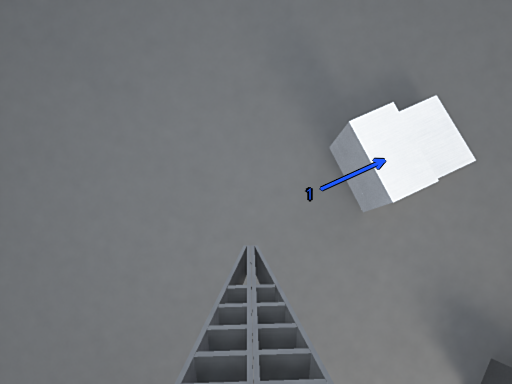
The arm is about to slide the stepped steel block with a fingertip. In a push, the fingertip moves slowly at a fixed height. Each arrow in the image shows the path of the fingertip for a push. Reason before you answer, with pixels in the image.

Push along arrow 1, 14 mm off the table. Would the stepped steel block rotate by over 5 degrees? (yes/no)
Center of mass: (392, 155)
Path: (321, 188) to (383, 160)
The line of the push goes through the center of mass.
That leaves almost no lever to turn it.
Answer: no
